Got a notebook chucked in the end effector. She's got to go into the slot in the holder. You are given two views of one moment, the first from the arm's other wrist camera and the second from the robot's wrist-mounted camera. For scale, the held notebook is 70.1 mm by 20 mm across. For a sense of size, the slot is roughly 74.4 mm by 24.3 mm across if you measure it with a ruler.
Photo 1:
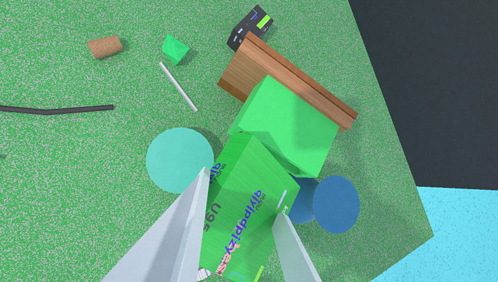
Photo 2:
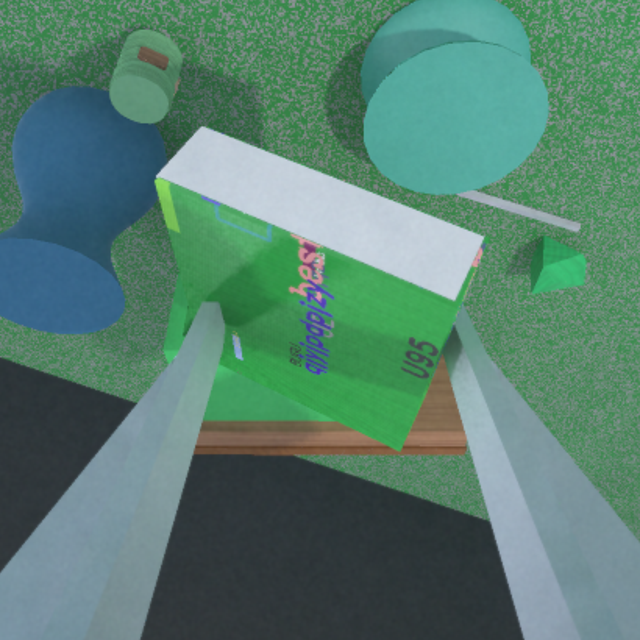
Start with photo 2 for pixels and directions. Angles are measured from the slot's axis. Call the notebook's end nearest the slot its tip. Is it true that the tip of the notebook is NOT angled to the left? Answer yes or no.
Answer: no

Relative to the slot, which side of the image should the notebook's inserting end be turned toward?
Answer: Right

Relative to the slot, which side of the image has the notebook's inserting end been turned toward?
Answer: Left

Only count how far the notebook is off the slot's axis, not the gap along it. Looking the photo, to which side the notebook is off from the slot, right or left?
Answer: Right

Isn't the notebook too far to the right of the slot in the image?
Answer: Yes

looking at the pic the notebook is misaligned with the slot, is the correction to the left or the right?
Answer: to the left

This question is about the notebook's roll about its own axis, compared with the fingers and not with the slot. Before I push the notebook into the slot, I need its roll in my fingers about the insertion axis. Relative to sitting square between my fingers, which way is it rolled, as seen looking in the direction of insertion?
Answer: Clockwise

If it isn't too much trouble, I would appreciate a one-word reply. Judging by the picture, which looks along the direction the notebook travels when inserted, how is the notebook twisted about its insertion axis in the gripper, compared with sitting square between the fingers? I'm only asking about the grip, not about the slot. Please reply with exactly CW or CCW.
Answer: CW

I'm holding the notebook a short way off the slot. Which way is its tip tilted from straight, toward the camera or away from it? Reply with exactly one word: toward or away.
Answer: away

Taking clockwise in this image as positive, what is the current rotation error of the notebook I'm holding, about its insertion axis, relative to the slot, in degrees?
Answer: +26°

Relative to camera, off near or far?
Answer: Near

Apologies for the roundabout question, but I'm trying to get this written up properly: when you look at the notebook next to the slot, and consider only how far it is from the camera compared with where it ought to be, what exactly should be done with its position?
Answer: Move it farther from the camera
